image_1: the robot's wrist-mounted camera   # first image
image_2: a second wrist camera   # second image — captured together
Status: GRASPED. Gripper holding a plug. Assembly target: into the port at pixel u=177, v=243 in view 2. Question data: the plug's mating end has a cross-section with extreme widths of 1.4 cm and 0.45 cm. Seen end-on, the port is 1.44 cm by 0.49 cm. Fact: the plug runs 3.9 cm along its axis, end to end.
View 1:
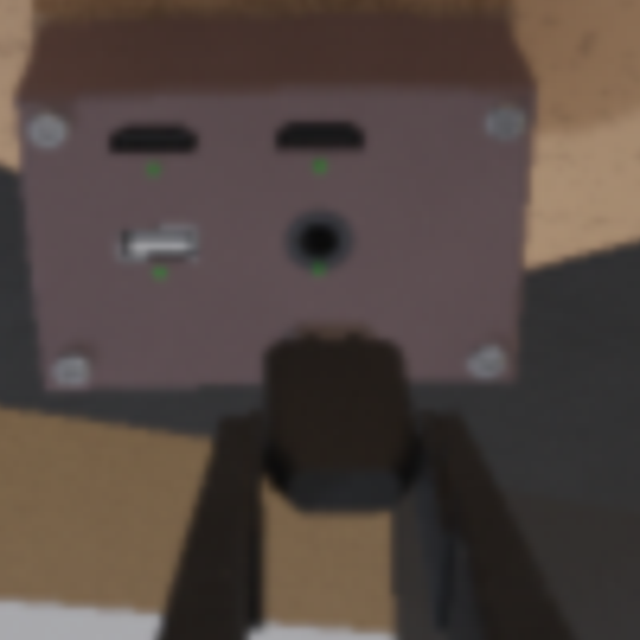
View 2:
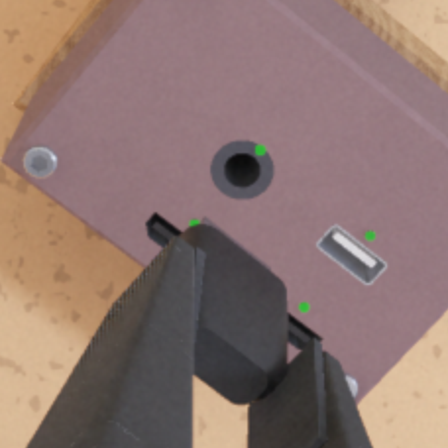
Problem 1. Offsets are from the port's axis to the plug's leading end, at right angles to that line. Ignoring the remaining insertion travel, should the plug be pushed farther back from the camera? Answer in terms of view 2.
Yes.
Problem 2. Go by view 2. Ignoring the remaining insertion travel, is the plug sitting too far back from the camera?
No.
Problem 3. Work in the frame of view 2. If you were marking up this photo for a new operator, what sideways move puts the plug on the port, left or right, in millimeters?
Left, 9 mm
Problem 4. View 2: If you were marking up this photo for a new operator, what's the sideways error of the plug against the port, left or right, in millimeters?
Right, 9 mm
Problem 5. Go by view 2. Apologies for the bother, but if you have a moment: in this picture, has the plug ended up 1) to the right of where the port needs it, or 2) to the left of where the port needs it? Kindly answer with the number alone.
1
